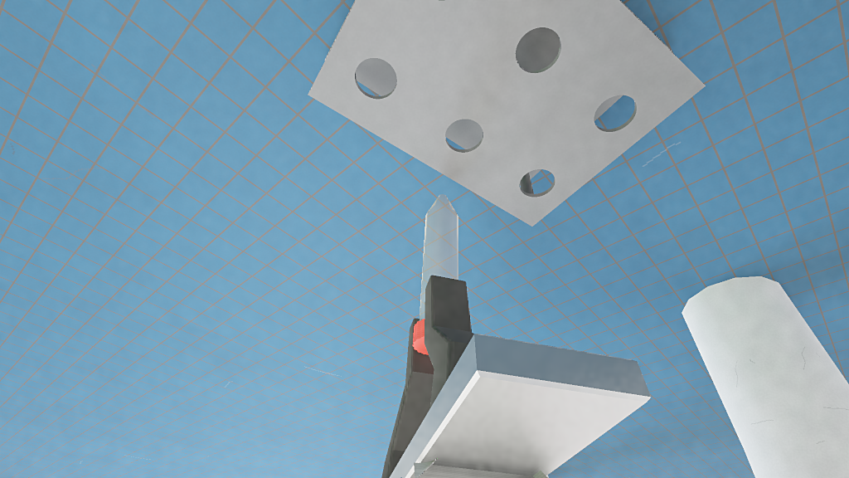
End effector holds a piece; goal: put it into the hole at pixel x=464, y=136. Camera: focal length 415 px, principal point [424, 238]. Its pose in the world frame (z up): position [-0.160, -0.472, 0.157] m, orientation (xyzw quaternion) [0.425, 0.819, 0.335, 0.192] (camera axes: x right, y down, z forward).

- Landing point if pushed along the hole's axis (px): [442, 193]
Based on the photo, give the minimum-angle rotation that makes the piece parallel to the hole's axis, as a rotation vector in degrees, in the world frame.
[2, -5, 0]
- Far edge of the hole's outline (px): [464, 152]
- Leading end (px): [442, 196]
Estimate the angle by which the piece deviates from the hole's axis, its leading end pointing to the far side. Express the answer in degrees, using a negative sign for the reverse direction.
-6
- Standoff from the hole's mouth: 2 mm
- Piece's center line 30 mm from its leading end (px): [440, 259]
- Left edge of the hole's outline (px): [445, 137]
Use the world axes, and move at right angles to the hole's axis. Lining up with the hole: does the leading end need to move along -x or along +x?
-x
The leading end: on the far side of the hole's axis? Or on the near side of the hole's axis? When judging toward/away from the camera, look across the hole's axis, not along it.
Far side
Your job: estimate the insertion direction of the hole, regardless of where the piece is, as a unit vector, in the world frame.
[0.00, 0.00, -1.00]
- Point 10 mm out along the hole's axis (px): [465, 152]
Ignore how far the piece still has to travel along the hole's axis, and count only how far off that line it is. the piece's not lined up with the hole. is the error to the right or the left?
to the left
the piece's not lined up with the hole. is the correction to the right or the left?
to the right
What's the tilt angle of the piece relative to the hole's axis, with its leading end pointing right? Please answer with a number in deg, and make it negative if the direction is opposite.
+1
